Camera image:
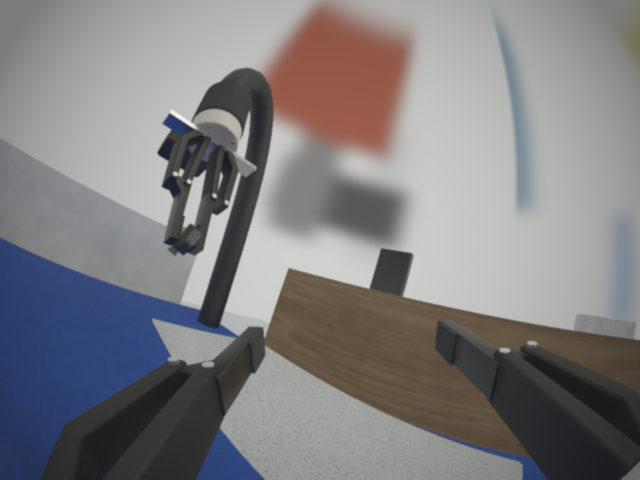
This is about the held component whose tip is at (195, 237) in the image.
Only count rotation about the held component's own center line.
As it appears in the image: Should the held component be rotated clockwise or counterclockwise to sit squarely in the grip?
counterclockwise

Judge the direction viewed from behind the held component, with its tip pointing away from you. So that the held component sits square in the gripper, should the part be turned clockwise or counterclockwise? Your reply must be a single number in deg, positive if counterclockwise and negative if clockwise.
-18
